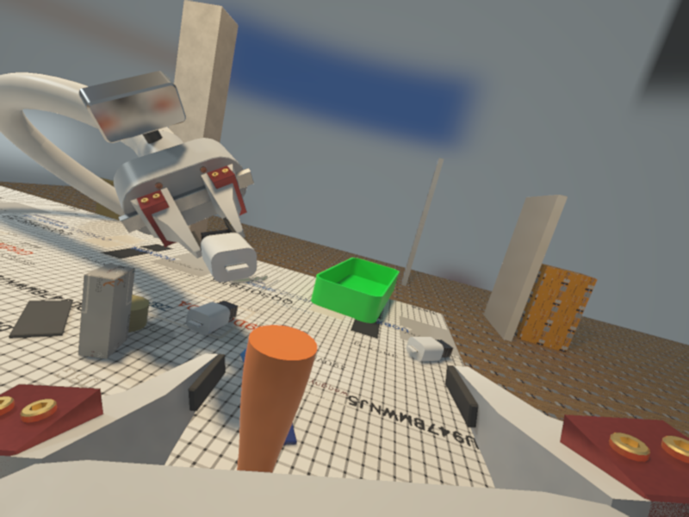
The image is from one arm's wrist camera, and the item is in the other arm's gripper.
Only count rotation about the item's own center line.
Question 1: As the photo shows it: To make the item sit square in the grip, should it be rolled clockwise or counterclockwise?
Counterclockwise
